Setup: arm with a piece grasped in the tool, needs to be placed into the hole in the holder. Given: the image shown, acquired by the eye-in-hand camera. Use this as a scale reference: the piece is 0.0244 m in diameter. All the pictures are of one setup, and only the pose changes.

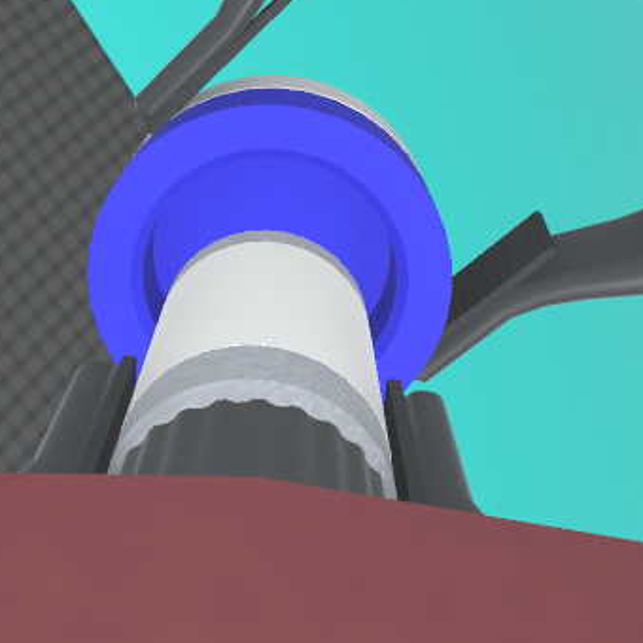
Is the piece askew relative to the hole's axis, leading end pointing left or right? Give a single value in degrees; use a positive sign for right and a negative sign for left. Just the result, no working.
0
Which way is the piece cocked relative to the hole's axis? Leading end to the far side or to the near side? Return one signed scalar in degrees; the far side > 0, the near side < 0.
0
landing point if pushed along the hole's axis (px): [268, 283]
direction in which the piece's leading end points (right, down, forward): [0.04, -0.27, 0.96]
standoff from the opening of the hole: 12 mm

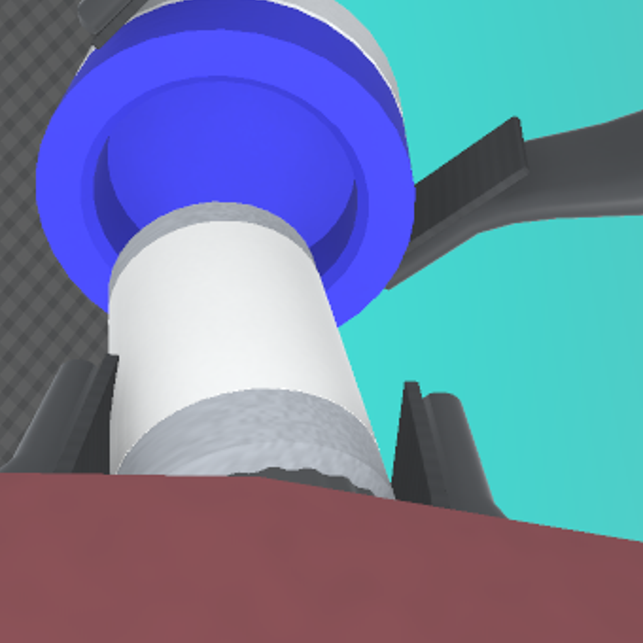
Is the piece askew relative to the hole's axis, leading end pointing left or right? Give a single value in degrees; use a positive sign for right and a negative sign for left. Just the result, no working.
-12
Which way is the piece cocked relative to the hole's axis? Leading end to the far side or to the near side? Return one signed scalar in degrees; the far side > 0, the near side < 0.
+2
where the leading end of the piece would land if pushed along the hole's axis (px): [221, 226]
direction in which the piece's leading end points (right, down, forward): [-0.15, -0.49, 0.86]
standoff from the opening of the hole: 12 mm

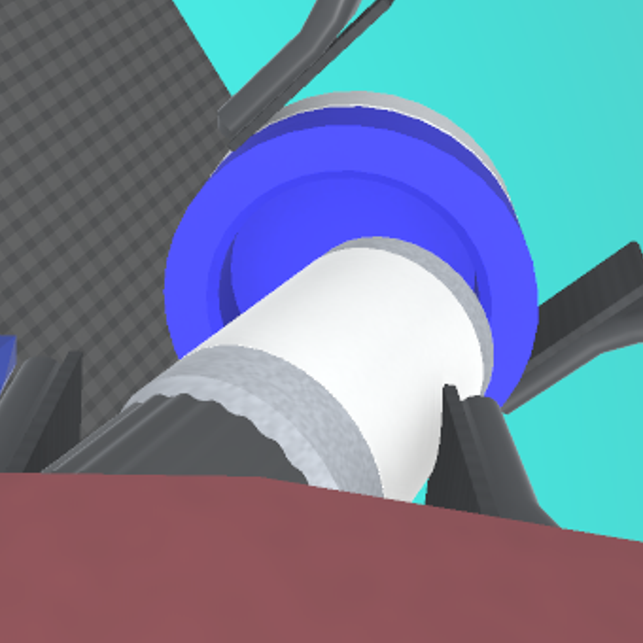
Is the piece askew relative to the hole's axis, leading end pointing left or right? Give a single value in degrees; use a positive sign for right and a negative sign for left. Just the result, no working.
+22
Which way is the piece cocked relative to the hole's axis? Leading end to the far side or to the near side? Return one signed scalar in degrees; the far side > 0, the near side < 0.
-3
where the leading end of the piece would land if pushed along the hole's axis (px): [398, 294]
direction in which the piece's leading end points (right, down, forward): [0.51, -0.26, 0.82]
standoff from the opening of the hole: 11 mm

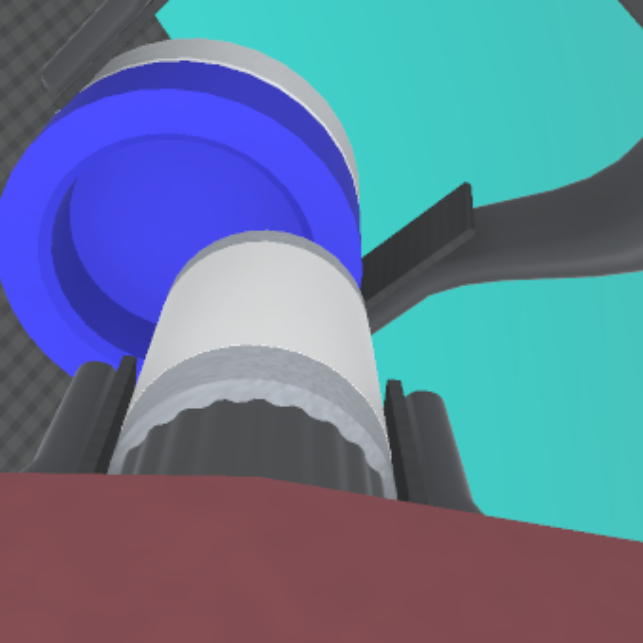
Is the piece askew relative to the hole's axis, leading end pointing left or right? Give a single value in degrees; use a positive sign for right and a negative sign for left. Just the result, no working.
0
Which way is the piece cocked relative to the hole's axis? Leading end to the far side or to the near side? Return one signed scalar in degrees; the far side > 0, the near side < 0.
+9
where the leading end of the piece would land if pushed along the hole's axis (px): [271, 278]
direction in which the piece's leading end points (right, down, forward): [0.04, -0.27, 0.96]
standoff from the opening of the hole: 10 mm

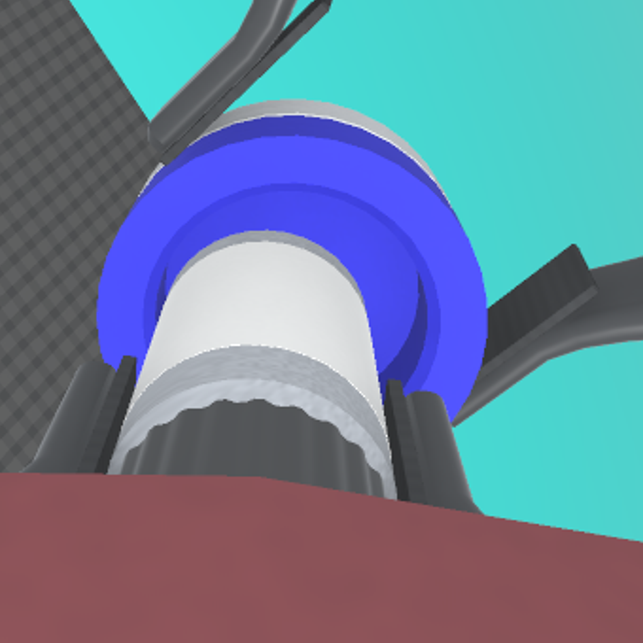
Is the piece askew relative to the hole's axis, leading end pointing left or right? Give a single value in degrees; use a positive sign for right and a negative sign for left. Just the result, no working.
0
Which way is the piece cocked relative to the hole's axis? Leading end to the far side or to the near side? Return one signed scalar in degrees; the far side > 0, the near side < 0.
0
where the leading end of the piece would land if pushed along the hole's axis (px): [266, 311]
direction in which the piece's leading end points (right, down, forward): [0.04, -0.27, 0.96]
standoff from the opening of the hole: 3 mm

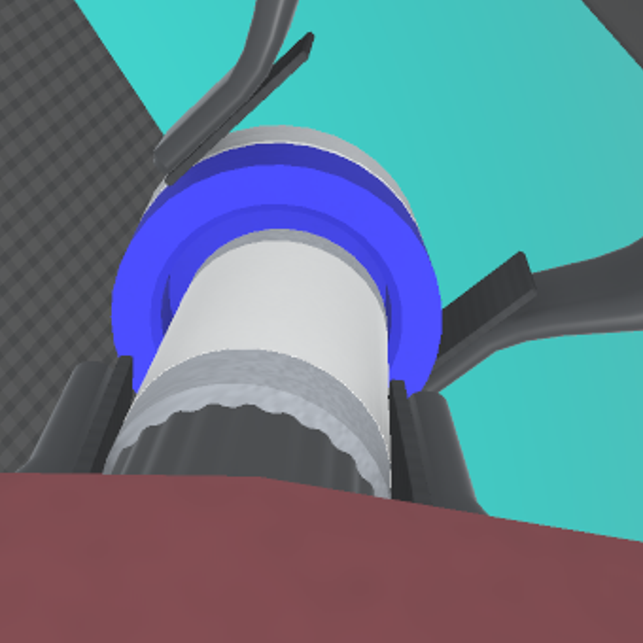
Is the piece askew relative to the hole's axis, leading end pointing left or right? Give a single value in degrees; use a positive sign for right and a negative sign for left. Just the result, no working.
+5
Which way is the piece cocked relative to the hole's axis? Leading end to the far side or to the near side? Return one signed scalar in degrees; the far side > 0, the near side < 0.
0
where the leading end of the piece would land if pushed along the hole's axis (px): [286, 251]
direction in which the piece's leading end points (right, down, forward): [0.12, -0.28, 0.95]
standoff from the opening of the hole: 22 mm

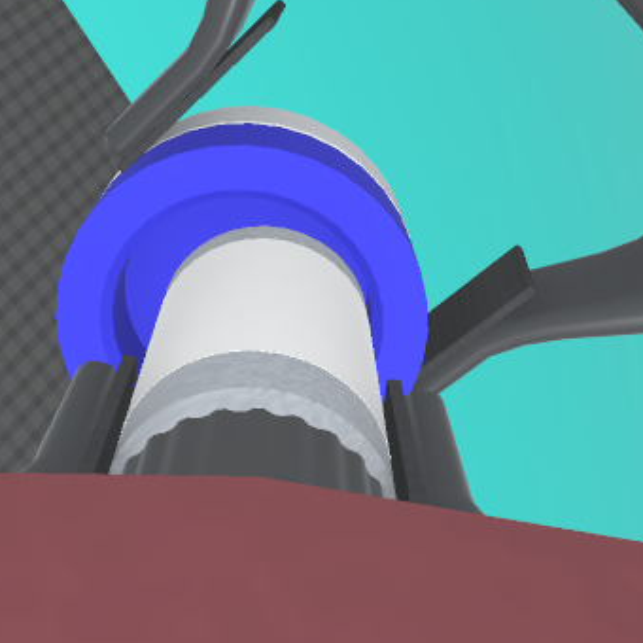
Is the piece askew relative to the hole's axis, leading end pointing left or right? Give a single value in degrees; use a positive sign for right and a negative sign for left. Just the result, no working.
0
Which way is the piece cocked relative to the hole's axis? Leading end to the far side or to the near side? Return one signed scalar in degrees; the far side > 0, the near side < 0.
-1
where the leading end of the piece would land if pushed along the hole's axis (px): [266, 289]
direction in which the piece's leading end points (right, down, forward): [0.04, -0.30, 0.95]
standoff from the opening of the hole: 7 mm

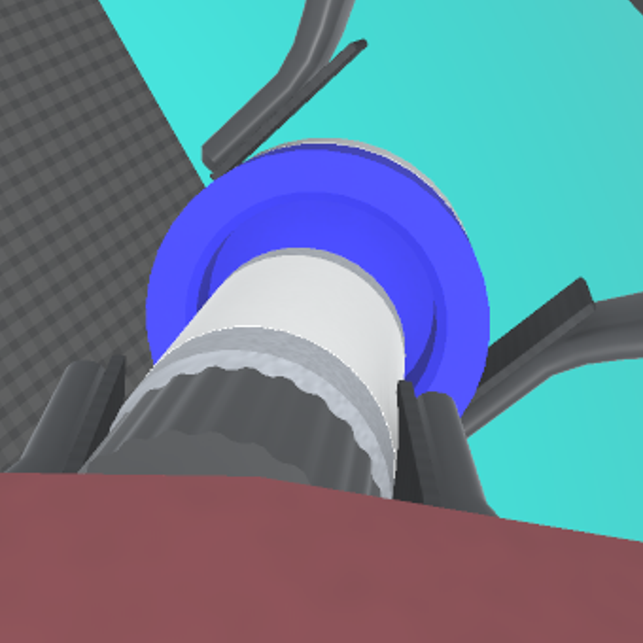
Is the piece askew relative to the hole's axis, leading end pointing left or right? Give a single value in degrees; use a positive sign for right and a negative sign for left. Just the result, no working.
+1
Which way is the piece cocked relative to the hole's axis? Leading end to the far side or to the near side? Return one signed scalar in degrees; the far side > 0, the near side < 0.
-3
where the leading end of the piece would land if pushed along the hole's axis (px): [316, 304]
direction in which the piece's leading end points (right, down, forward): [0.18, -0.16, 0.97]
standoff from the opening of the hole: 18 mm
